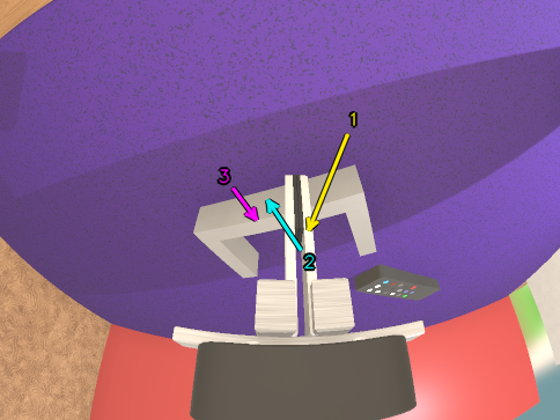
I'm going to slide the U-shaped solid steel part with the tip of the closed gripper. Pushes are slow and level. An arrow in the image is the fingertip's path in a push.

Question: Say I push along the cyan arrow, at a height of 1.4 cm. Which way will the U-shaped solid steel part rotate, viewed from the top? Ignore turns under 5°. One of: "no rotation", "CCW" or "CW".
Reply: no rotation
